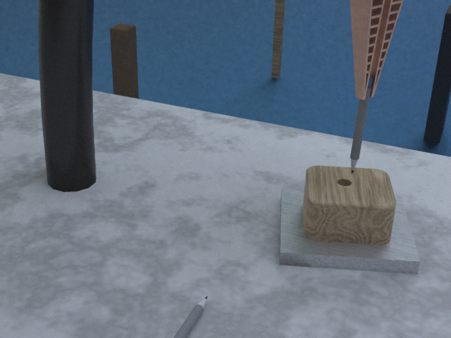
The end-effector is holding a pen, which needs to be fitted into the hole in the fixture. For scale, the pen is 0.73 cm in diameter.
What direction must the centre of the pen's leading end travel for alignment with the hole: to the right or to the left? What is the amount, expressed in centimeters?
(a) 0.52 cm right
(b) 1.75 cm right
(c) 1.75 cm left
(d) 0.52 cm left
d
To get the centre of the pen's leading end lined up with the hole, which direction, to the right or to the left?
left
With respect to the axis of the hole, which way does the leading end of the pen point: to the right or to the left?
left
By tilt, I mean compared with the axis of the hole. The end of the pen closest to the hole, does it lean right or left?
It leans left.
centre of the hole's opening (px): (344, 182)
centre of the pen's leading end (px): (352, 173)
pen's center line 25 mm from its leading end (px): (356, 146)
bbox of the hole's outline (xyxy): [337, 178, 351, 185]
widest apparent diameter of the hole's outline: 15 px
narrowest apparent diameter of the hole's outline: 7 px
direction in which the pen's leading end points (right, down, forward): [-0.05, 0.87, 0.50]
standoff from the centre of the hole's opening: 0.89 cm
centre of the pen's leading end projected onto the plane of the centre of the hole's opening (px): (350, 183)
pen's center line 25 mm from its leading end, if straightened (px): (355, 146)
